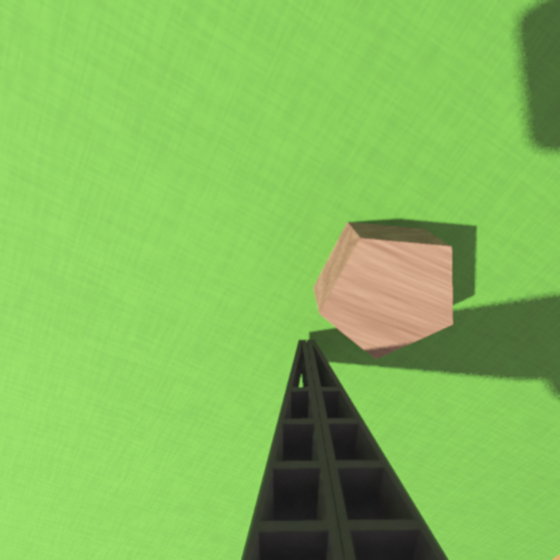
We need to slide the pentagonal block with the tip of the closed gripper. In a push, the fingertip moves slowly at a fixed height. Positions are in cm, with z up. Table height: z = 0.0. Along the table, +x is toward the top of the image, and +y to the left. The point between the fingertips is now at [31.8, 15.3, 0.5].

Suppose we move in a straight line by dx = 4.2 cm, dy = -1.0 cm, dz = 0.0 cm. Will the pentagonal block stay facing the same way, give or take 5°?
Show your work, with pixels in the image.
The push goes from [306, 354] to [341, 244].
In the image, it goes mostly up.
The center of mass is at [382, 286]. Projected to the push's height, it's at [378, 280].
The push's line passes left of the center of mass.
Pushing up, left of the center of mass, turns it clockwise.
Answer: No.

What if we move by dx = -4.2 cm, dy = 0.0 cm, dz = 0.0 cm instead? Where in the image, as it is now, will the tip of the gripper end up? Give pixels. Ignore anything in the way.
[302, 438]
